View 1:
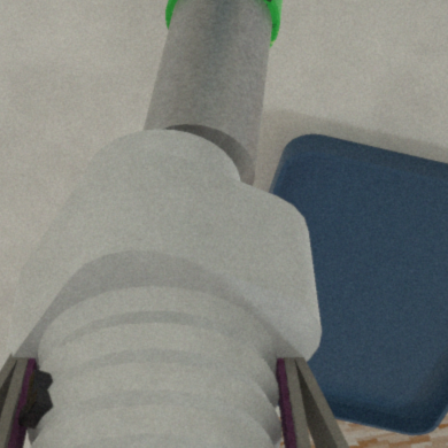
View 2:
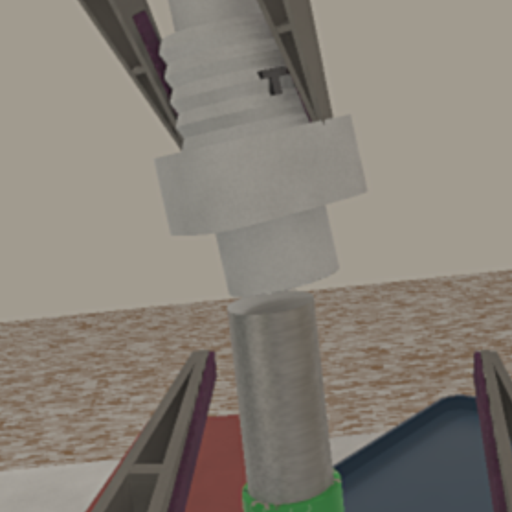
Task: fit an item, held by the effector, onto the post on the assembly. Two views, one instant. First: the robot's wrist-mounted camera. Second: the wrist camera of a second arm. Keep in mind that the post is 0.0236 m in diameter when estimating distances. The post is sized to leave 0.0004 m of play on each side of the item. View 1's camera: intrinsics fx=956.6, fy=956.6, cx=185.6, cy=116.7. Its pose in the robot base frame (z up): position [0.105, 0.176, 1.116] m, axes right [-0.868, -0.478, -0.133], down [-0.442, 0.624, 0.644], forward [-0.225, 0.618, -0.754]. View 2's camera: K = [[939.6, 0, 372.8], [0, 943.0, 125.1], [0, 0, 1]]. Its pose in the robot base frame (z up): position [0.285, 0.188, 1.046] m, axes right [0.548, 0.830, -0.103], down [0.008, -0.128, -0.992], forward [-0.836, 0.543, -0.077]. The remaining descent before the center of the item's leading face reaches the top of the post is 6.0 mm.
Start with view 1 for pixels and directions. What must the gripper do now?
Swing the item's back end 8° to the left, pivoting on its leading end. Move the item 6 mm to the right. Then guide it straight on.
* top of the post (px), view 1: (194, 170)
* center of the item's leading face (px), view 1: (161, 187)
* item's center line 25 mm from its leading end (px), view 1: (159, 290)
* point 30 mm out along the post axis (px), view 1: (172, 289)
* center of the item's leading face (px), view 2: (284, 281)
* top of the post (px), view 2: (270, 302)
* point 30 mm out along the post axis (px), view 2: (258, 192)
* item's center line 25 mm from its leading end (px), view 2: (264, 190)
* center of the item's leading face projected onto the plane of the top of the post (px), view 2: (287, 303)
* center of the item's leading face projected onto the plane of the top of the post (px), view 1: (166, 166)
